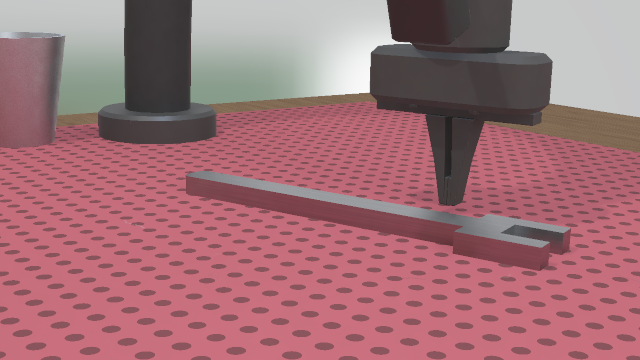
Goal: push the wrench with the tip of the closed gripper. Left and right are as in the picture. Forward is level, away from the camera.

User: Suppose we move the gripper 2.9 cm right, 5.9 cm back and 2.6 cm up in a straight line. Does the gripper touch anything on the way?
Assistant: No
